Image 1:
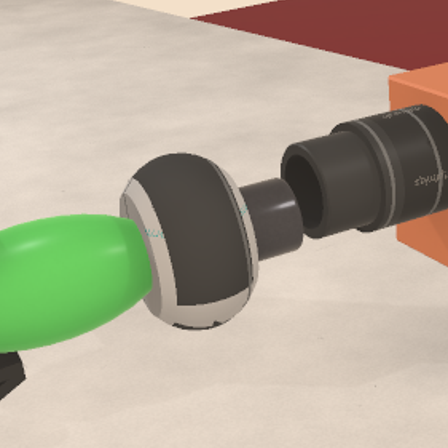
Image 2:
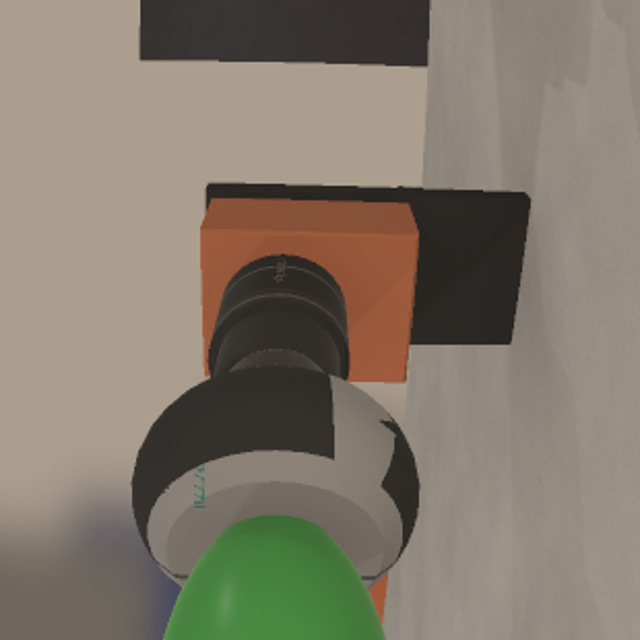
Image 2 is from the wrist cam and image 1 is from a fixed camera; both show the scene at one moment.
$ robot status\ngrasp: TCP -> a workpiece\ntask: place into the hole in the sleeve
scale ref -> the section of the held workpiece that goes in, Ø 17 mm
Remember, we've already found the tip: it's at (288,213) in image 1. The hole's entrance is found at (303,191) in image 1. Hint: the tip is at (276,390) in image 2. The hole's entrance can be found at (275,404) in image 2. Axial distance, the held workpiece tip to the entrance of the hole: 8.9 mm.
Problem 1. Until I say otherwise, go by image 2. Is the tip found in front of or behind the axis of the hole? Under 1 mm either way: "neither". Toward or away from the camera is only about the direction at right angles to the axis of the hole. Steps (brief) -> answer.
Image 2: tip at (276,390), hole at (275,404)
Image 1: tip at (288,213), hole at (303,191)
Let g be the gap along the axis, d the offset away from image 2's camera, and s the offset to the right in image 2
s ≈ 0.0 mm
In image 2 it looks -2.3 mm out along the axis: 0.55 g + 0.84 d = -2.3
In image 1 it looks 4.6 mm out along the axis: 0.9 g + 0.4 d + 0.2 s = 4.6
Solving: g = 8.9 mm, d = -8.6 mm
Answer: in front
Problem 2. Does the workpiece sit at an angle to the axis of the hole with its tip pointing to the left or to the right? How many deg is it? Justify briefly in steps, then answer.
Tip at (276,390)
30 mm back along its center line: (275,530)
If it were straight, that would be at (265,514)
The difference has a component of 11.4 px to the right
At about 7.85 px/mm, that's 11.4 / 7.85 = 1.5 mm
Its tail end leans asin(1.5 / 30) = 3° that way, so its tip points to the left
Answer: left, 3°
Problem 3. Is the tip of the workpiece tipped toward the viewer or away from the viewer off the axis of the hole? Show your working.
If it were straight, the workpiece would be seen about 32° from end-on
It's seen about 38° from end-on
Its tail end leans 38 - 32 = 6° away from the viewer, so its tip points toward the viewer
Answer: toward
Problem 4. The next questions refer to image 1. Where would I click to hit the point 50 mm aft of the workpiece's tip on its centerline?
(69,275)
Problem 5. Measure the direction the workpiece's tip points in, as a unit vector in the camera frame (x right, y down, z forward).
[0.89, -0.25, 0.38]
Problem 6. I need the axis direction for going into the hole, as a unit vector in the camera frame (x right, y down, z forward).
[0.85, -0.23, 0.47]
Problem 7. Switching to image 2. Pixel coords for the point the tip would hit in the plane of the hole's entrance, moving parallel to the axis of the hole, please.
(278,362)
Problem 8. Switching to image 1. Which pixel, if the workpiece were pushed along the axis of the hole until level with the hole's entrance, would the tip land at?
(322,204)
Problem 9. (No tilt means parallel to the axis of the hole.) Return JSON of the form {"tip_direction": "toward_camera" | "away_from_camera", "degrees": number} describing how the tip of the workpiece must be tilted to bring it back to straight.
{"tip_direction": "away_from_camera", "degrees": 6}
